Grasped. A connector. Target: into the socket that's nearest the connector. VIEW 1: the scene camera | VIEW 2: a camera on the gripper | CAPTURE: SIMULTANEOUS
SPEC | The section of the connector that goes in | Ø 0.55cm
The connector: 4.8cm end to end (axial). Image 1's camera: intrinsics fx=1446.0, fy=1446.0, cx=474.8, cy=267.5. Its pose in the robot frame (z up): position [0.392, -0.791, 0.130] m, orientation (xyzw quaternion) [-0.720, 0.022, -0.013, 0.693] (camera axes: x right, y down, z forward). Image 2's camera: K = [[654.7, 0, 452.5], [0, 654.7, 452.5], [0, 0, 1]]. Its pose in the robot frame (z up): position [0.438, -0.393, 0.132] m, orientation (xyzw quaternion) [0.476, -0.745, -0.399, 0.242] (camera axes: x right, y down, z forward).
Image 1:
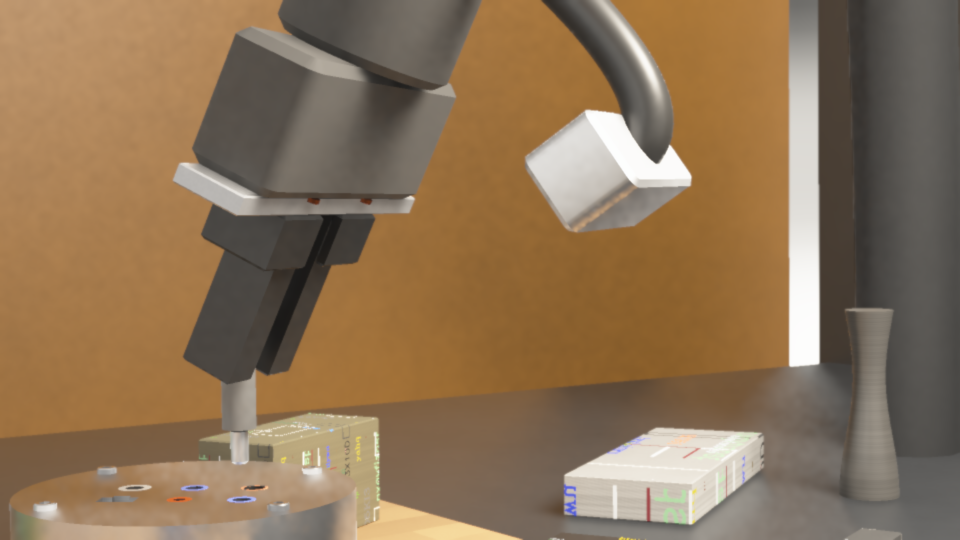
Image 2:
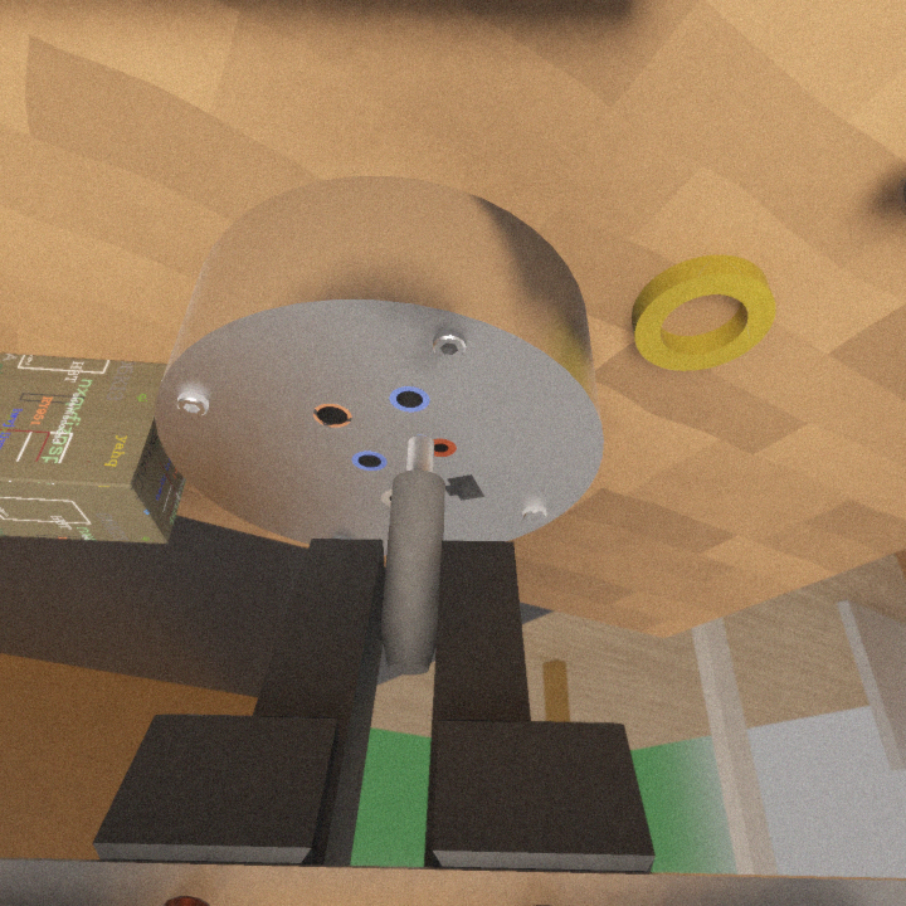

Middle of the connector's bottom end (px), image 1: [239, 463]
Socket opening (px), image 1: [241, 499]
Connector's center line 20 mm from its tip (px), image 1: [238, 399]
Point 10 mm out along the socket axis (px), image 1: [241, 468]
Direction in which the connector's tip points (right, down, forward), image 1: [0.01, 1.00, 0.04]
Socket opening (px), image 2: [409, 399]
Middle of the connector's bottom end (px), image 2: [421, 439]
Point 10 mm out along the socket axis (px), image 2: [407, 435]
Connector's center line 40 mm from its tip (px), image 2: [411, 623]
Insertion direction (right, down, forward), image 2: [0.02, -0.83, 0.56]
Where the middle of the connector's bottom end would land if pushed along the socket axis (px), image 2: [424, 395]
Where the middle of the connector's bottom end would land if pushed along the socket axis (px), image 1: [240, 502]

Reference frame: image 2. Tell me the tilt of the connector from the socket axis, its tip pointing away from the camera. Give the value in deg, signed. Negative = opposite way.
0

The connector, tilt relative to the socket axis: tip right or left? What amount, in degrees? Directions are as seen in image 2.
0°

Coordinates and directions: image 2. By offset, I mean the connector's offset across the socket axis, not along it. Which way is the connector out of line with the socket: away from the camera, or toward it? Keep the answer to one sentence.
It is out of line toward the camera.

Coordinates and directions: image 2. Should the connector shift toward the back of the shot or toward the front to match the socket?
Toward the back
